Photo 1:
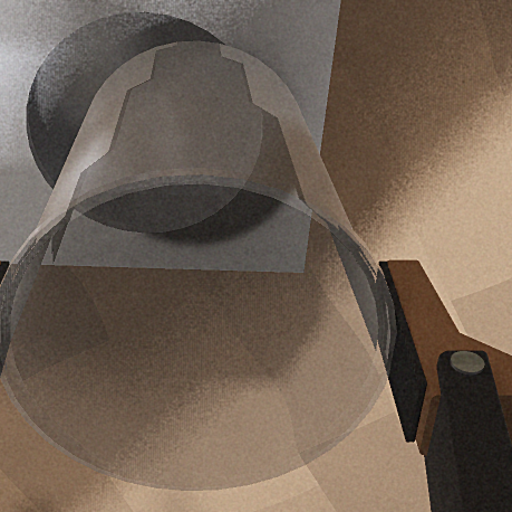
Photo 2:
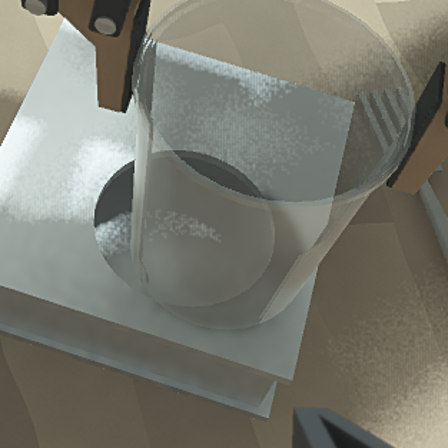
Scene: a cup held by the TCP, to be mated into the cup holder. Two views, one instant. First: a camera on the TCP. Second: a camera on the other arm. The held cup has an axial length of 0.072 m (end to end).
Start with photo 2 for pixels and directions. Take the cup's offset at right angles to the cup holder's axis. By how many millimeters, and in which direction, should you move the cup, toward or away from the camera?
4 mm away from the camera
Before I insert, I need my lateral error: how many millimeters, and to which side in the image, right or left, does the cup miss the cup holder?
11 mm, right
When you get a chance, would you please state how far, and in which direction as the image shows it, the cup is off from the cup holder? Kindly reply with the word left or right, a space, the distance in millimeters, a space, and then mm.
right 11 mm
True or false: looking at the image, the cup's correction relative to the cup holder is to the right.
False
